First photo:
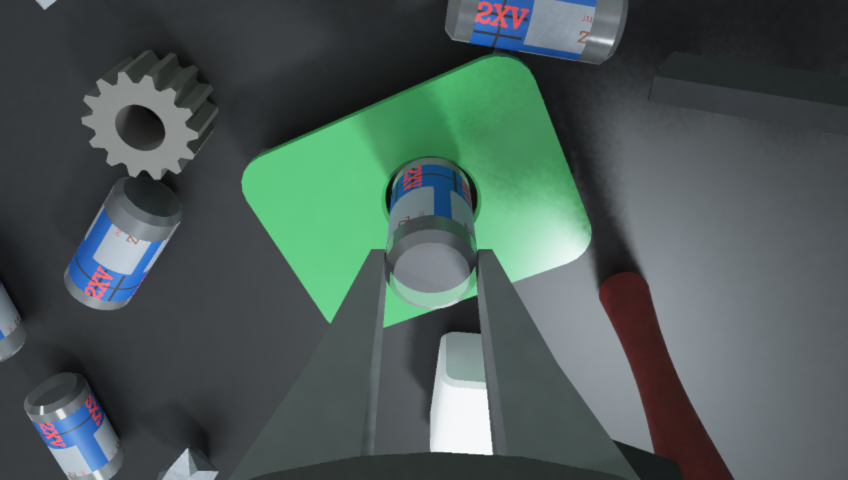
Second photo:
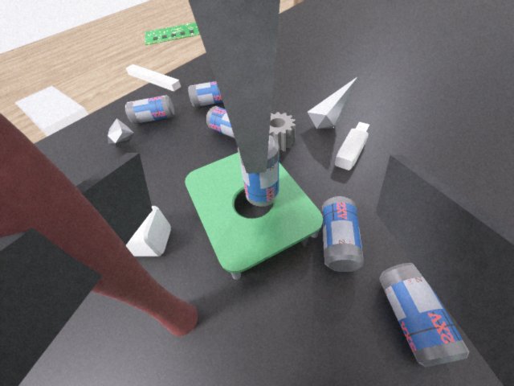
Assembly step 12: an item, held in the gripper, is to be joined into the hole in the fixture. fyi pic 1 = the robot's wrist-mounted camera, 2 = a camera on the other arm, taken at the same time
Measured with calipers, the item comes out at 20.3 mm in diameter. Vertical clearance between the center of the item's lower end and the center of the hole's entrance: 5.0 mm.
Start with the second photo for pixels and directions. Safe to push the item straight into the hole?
Not yet. Move the item 6 mm left. Then guide it straight in.
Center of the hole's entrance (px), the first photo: [431, 202]
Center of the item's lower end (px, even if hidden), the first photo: [430, 190]
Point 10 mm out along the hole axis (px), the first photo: [430, 220]
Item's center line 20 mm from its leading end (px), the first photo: [431, 227]
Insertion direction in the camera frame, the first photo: [0.02, -0.53, 0.85]
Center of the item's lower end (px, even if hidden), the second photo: [262, 194]
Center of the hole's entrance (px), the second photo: [253, 200]
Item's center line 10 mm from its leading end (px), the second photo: [261, 184]
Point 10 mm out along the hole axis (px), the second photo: [251, 190]
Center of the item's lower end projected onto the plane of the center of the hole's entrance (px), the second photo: [263, 199]
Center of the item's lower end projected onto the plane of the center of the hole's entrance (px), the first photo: [431, 181]
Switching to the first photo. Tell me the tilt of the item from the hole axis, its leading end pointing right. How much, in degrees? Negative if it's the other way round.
-1
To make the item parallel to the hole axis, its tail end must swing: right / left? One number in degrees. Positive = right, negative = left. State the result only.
-1
